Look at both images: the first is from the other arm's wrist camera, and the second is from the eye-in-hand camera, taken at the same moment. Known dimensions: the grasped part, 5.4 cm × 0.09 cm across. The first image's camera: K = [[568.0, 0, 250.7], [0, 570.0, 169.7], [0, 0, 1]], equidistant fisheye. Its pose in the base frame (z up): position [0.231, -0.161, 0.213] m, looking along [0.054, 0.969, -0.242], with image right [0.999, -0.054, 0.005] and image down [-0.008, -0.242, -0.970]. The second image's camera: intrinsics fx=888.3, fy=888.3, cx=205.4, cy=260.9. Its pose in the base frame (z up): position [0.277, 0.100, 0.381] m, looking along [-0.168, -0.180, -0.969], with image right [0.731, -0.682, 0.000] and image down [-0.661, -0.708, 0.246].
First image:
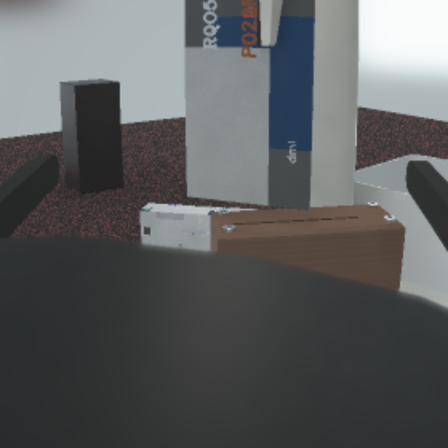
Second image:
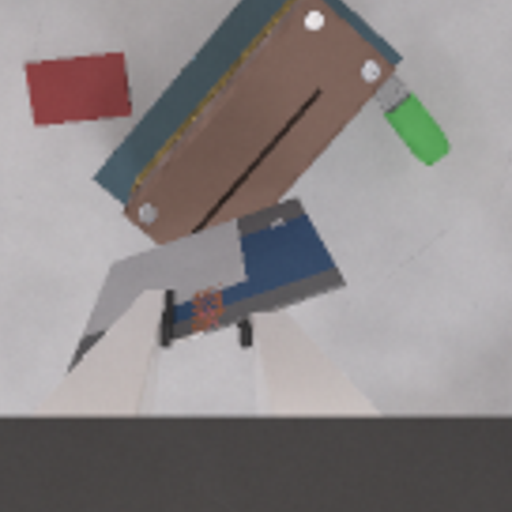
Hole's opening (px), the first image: [296, 220]
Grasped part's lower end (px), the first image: [246, 203]
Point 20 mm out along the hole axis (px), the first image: [298, 175]
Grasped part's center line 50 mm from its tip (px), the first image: [246, 81]
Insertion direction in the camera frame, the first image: [0.00, 0.97, 0.24]
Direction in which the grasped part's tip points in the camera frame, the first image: [0.00, 0.97, 0.24]
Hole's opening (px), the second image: [254, 165]
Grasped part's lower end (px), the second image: [204, 231]
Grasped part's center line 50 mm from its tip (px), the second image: [204, 280]
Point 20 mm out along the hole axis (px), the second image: [258, 176]
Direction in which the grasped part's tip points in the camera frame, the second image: [0.00, -0.25, 0.97]
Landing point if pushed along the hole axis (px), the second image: [204, 224]
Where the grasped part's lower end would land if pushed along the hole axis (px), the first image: [246, 223]
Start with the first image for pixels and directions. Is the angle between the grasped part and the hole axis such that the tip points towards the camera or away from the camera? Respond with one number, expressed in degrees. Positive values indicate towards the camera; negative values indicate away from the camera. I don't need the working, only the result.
0.0
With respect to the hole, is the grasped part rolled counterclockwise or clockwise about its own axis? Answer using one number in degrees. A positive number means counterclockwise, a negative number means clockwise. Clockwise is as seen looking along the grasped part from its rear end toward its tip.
-29.2
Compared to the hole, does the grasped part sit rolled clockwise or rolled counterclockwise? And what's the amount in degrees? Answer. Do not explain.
Clockwise, 29.2°
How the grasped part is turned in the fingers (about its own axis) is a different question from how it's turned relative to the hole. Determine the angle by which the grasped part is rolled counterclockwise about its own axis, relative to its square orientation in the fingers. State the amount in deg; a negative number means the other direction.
20.0
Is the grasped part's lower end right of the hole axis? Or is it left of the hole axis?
Left
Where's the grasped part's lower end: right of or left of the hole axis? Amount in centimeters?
Left, 2.13 cm
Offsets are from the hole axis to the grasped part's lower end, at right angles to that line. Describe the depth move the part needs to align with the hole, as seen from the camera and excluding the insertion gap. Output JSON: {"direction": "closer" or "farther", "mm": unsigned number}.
{"direction": "farther", "mm": 4.9}
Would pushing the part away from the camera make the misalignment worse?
No
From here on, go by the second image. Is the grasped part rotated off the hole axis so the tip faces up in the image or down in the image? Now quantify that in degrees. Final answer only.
0.0°
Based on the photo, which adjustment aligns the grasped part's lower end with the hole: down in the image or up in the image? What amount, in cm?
Up, 1.69 cm
